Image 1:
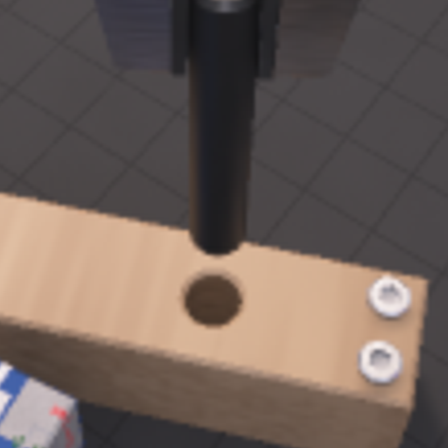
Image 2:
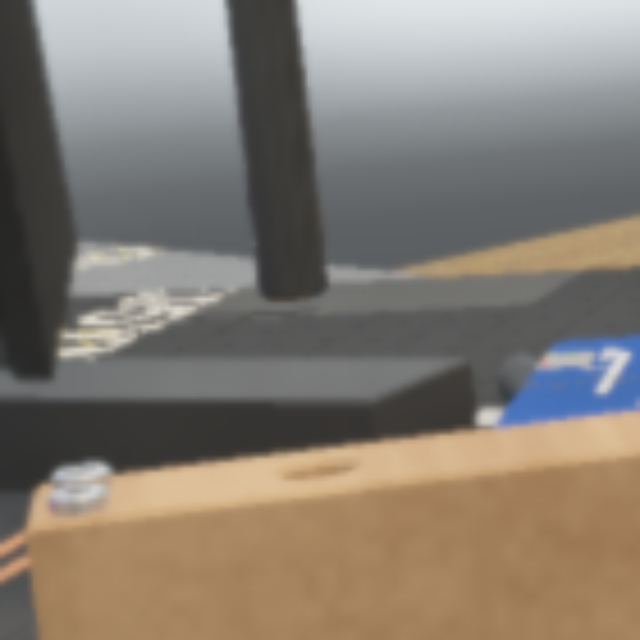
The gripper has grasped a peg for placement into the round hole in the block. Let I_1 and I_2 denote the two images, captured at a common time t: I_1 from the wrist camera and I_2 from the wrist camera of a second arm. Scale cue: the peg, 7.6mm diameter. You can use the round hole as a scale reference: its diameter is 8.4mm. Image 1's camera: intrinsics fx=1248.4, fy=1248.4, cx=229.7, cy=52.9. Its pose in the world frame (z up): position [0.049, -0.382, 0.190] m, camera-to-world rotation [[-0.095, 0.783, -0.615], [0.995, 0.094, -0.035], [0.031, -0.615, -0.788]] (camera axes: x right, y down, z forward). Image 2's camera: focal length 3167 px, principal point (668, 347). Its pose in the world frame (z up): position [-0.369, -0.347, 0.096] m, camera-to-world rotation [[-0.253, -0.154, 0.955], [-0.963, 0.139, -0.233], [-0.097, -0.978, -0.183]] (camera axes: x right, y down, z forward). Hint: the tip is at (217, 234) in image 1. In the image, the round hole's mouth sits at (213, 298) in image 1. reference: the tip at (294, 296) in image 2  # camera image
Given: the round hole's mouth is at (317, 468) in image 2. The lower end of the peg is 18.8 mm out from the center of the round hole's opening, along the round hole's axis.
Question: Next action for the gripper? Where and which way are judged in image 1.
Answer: It's lined up and straight, so push it straight in.
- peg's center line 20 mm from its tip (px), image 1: (220, 152)
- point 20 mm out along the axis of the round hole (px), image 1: (216, 229)
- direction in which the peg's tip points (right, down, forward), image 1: [-0.02, 0.62, 0.79]
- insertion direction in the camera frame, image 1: [-0.03, 0.62, 0.79]
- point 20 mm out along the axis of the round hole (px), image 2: (295, 285)
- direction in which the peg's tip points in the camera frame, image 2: [0.09, 0.98, 0.18]
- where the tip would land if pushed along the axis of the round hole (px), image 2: (315, 468)
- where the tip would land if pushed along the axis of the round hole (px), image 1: (214, 298)
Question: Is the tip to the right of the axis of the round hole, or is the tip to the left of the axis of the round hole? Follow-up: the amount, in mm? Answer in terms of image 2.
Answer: 0.2 mm left
